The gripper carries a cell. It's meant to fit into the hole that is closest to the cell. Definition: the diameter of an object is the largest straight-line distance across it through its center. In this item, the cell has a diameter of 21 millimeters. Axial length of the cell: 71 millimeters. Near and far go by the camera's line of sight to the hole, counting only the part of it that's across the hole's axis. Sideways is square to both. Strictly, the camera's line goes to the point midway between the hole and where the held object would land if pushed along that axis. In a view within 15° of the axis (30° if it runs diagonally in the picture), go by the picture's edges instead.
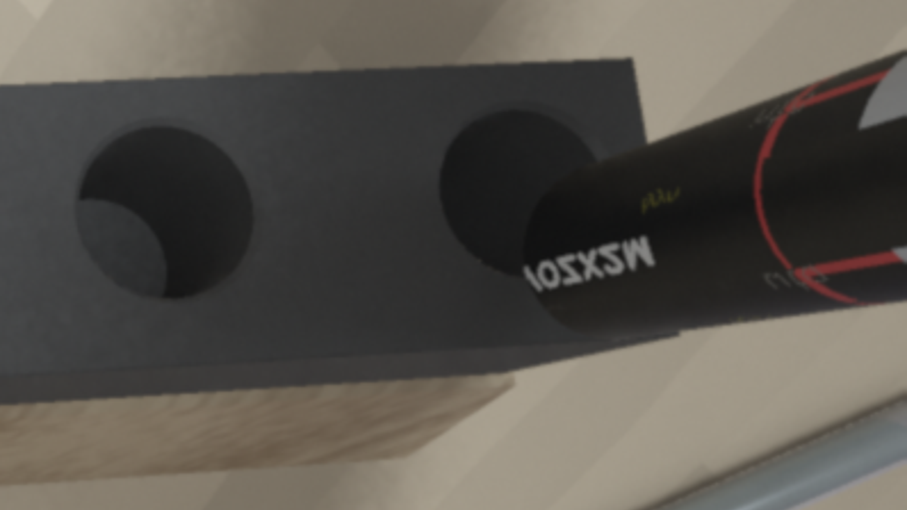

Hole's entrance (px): [529, 190]
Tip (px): [610, 251]
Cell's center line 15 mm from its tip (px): [757, 215]
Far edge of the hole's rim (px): [605, 161]
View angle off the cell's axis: 45 degrees
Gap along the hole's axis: 7.7 mm
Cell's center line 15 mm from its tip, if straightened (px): [764, 200]
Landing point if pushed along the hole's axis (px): [548, 272]
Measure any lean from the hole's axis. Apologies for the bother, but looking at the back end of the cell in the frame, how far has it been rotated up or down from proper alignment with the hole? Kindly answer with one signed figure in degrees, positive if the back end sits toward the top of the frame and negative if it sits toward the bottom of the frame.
-4°
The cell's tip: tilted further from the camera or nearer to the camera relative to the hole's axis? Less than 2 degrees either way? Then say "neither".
Further
